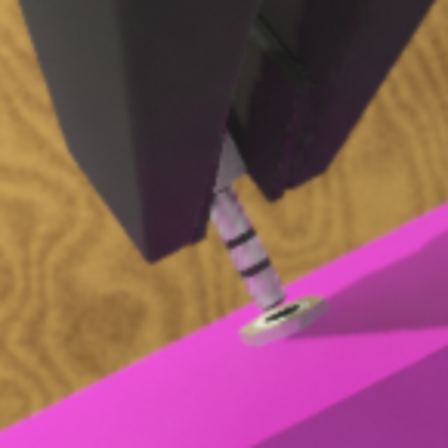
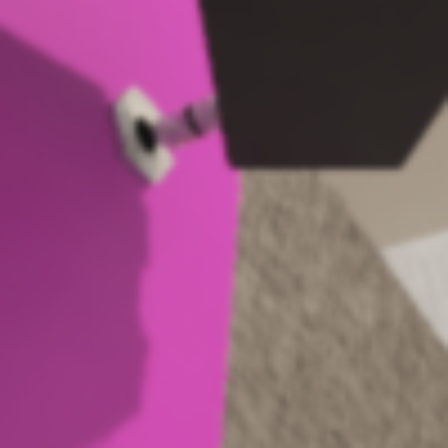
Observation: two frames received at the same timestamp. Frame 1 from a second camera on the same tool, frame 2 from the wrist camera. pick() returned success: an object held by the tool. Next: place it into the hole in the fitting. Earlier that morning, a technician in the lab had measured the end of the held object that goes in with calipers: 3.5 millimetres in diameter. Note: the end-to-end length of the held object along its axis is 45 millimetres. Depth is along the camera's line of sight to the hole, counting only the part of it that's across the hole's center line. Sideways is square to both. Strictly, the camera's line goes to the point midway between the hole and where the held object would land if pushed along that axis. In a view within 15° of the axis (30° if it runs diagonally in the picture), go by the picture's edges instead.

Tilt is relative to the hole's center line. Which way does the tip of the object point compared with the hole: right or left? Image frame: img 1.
Right
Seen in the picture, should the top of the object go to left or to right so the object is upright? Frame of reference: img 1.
right
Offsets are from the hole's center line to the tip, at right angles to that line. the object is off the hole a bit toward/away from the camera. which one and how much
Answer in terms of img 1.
away, 0.9 mm
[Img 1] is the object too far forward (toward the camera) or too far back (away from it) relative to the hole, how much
too far back, 0.9 mm
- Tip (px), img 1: [274, 305]
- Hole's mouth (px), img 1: [281, 314]
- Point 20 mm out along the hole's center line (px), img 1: [207, 139]
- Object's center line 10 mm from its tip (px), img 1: [232, 222]
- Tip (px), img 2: [159, 136]
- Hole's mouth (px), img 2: [145, 135]
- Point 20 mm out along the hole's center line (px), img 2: [319, 69]
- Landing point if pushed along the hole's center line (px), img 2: [150, 140]
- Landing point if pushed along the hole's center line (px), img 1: [278, 314]
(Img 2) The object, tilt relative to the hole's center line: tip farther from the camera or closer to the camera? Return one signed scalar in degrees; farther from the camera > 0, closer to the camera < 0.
-3
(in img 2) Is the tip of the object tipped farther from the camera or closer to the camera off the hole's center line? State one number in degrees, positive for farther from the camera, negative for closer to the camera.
-3
